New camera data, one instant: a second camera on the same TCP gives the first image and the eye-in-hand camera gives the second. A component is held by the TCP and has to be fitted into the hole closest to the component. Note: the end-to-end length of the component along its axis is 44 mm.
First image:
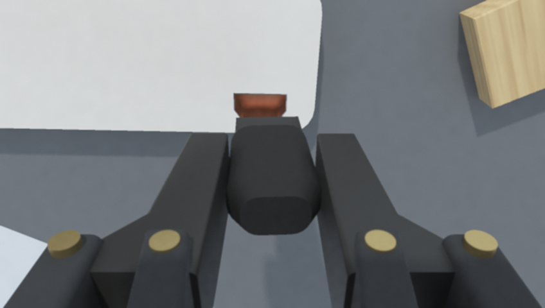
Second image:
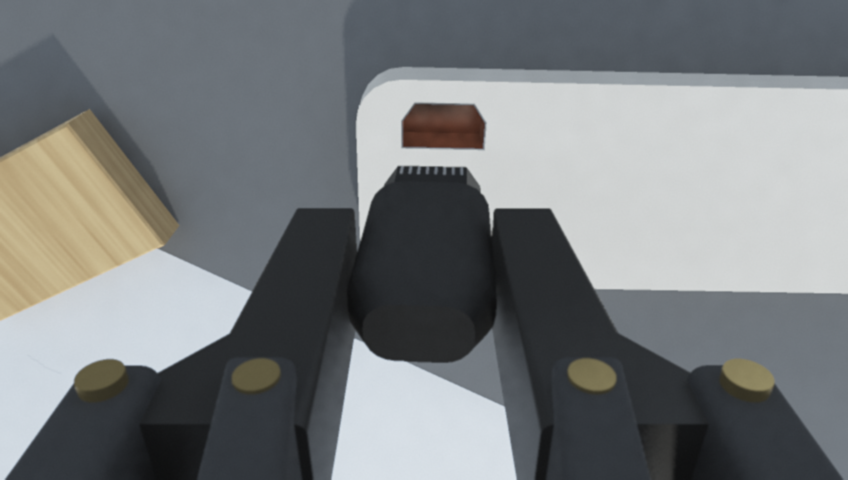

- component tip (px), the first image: (267, 131)
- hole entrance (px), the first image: (260, 107)
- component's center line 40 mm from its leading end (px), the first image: (274, 204)
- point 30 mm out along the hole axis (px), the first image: (257, 144)
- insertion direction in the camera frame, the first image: [0.00, -0.49, 0.87]
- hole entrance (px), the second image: (443, 126)
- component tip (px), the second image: (432, 189)
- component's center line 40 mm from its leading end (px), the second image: (420, 315)
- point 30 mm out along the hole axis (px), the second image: (448, 177)
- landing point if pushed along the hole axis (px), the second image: (430, 140)
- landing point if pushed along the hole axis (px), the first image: (268, 99)

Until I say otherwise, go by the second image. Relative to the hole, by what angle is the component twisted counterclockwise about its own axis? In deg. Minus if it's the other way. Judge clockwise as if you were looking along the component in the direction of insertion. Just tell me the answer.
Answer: 1.3

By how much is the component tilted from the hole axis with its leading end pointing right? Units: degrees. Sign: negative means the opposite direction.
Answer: 3.2

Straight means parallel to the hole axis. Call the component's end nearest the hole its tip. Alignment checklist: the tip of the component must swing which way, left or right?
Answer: left

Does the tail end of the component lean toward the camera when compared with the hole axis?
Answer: no

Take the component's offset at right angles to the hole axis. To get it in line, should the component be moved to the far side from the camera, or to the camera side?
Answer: To the camera side, 3.2 mm.

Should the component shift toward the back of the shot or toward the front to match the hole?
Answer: Toward the front

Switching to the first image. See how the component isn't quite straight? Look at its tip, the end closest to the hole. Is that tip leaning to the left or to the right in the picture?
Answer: Left

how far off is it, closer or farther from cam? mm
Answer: closer, 3.6 mm

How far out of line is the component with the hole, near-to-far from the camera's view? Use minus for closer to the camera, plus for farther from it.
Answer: -3.6 mm
